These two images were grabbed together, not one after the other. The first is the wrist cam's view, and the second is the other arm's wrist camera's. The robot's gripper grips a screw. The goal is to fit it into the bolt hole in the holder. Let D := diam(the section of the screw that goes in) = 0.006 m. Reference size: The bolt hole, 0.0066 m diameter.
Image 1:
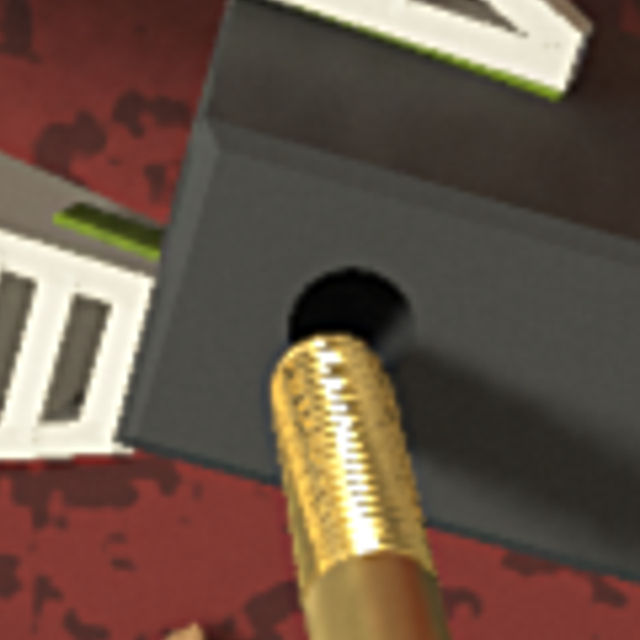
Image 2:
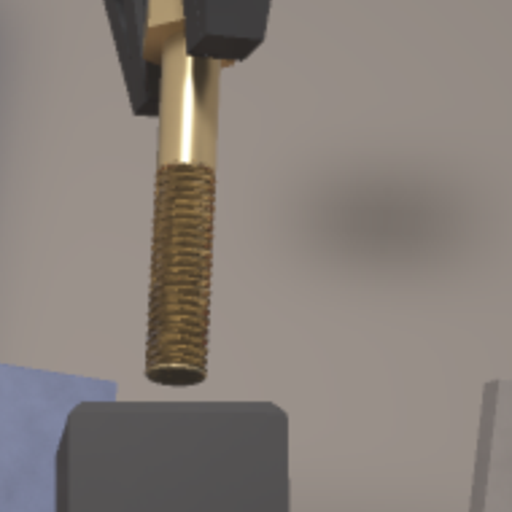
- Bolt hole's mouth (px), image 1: [352, 328]
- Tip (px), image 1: [329, 385]
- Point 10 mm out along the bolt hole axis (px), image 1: [351, 400]
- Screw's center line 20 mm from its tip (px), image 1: [372, 602]
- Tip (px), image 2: [175, 377]
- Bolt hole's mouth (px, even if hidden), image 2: [153, 416]
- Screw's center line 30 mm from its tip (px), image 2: [190, 87]
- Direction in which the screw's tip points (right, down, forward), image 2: [-0.08, 0.97, -0.23]
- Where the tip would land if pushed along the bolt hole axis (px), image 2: [176, 415]
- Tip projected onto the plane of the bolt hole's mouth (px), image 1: [330, 360]
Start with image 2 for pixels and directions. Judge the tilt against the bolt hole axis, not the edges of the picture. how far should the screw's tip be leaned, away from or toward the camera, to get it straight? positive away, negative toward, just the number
+8°
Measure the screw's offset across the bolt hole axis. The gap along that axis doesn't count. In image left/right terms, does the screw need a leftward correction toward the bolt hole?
Yes
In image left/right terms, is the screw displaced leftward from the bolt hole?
No
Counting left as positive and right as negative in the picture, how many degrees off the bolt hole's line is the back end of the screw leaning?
-3°
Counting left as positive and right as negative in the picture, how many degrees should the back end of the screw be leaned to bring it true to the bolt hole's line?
3°
